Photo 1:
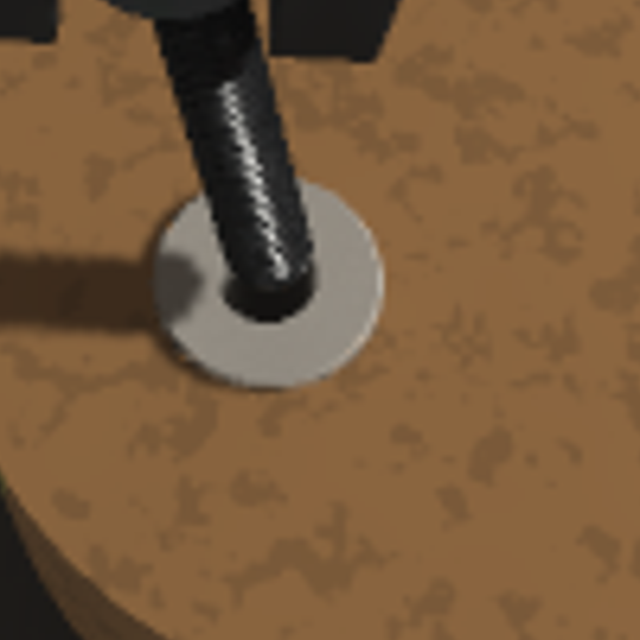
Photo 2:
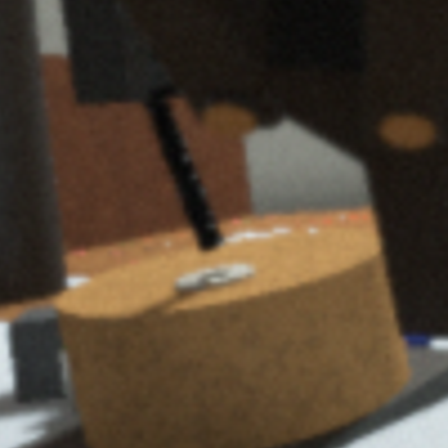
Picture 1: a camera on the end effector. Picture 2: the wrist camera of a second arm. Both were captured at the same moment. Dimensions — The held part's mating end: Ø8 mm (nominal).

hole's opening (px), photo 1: (266, 275)
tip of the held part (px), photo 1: (269, 254)
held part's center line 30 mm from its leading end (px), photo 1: (214, 58)
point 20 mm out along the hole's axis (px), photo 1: (262, 181)
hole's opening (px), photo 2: (214, 274)
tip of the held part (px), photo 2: (212, 247)
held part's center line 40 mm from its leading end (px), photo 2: (157, 106)
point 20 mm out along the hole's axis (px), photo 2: (199, 202)
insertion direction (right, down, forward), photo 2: [0.15, 0.97, 0.21]
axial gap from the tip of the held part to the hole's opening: 7 mm
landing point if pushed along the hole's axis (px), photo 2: (218, 274)
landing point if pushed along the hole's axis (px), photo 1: (270, 287)

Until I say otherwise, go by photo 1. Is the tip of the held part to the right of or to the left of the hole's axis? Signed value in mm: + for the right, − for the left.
0

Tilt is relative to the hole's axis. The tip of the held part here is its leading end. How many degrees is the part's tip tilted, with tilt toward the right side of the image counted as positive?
7.0°

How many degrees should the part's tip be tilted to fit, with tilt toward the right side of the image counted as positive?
-7.0°

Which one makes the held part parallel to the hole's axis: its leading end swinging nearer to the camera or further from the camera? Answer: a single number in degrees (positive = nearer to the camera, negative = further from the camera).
-6.9

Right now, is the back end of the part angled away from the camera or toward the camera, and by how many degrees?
Away from the camera, 6.9 degrees

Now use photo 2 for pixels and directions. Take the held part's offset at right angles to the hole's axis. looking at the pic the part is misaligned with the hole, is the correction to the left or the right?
to the left
